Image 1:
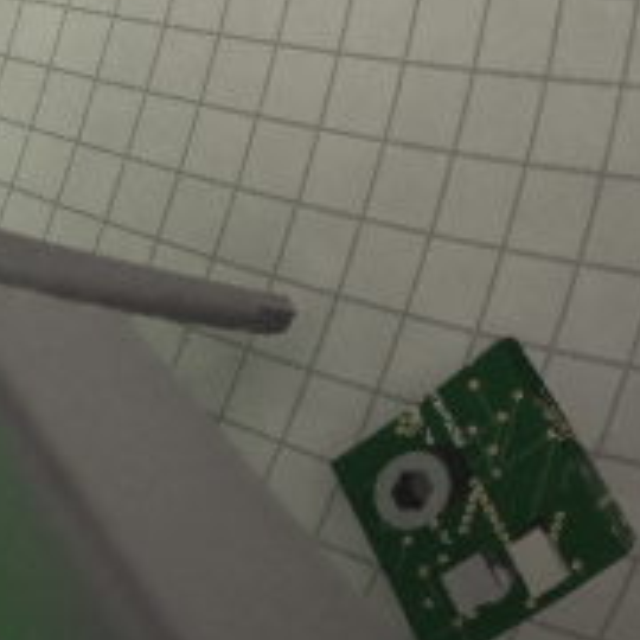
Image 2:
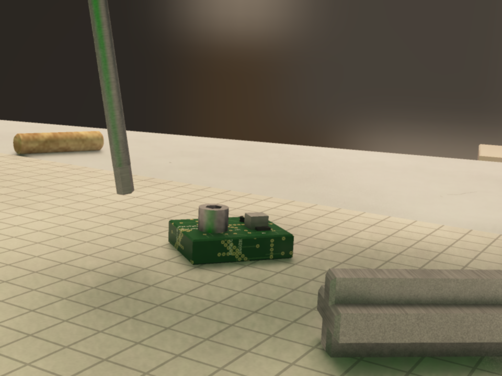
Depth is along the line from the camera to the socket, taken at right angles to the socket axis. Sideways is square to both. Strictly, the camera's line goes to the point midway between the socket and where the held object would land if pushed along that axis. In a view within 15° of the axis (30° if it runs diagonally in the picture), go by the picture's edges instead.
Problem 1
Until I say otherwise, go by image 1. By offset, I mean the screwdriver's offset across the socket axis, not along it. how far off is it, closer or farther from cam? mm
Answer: farther, 13.9 mm
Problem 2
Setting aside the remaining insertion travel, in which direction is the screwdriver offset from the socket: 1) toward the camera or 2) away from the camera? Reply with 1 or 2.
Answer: 2
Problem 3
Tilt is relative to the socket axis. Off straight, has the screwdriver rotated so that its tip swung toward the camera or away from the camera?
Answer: Toward the camera
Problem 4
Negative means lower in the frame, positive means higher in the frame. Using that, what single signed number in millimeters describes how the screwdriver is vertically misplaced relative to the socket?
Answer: +30.5 mm
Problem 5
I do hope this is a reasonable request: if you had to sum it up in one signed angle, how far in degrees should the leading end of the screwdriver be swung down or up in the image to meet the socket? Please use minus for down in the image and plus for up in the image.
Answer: +8.6°
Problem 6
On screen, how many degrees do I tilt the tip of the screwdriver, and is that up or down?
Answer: 8.6°, up
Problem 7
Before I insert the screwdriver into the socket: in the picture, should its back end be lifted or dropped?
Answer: Dropped
